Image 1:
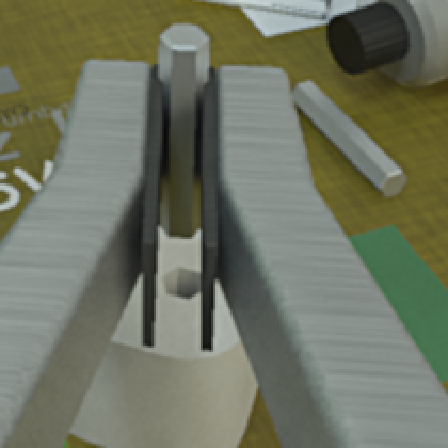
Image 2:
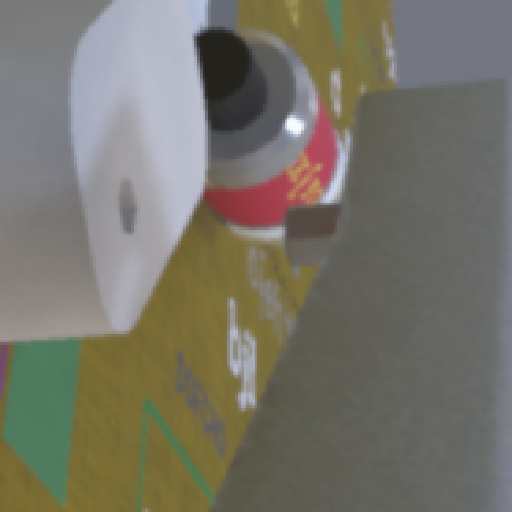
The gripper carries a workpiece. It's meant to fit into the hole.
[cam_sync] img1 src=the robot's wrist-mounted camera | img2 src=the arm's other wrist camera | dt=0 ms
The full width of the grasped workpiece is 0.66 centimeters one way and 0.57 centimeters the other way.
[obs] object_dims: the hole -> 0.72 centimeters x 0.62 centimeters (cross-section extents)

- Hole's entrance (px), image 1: (183, 282)
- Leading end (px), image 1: (180, 226)
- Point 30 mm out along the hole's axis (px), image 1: (187, 127)
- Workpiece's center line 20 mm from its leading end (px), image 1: (182, 113)
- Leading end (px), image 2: (288, 235)
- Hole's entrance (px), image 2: (127, 205)
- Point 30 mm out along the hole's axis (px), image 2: (398, 181)
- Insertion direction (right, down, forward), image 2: [-0.98, 0.12, 0.18]
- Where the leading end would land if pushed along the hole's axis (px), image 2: (110, 250)
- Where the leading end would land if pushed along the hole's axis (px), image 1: (177, 325)
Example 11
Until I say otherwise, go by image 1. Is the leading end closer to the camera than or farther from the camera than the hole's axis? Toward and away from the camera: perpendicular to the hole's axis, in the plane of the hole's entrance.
Closer
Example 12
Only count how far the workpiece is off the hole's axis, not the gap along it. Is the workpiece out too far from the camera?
No
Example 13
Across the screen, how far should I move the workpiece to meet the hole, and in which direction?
1 mm to the right
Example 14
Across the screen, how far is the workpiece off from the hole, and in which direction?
1 mm to the left
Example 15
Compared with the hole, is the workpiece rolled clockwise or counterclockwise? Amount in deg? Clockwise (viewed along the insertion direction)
15° counterclockwise
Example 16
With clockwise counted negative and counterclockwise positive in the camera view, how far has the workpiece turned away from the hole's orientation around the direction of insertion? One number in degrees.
+15°
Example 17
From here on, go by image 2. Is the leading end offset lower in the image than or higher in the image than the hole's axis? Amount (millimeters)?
5 mm lower
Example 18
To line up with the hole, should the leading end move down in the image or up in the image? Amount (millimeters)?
5 mm up
